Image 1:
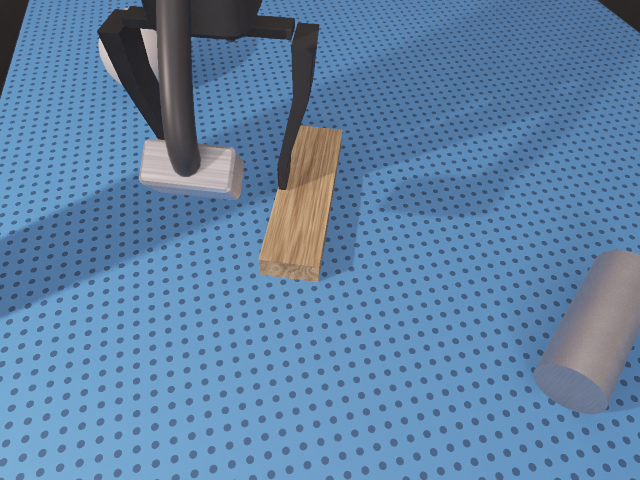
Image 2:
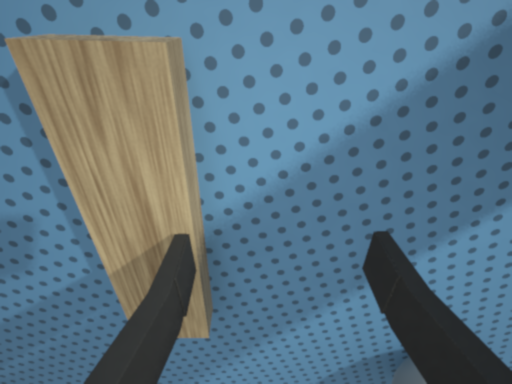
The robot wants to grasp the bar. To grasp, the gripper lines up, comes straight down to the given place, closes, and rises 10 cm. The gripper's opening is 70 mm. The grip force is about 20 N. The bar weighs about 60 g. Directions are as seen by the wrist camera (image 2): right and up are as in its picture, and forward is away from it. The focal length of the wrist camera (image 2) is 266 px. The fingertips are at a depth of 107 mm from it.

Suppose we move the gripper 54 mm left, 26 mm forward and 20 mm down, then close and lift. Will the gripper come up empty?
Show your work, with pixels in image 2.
Open fingertips: (97, 282) and (238, 280)
Their height above the table: 9 mm
Way in: clear.
The fingers overlap it by 9 mm from their tips.
Width at the pads: 40 mm
Once gripped, the pads press on it head-on.
Weight: about 60 g
Center of mass: (152, 229), 34 mm horizontally from the middle of where it's gripped
The pads can hold that.
Answer: No.

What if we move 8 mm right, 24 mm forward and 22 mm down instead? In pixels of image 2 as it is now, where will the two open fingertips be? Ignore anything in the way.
(221, 287) and (363, 285)

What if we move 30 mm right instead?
(268, 253) and (442, 250)

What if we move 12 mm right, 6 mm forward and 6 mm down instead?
(224, 264) and (389, 262)

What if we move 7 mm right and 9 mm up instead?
(210, 229) and (384, 227)
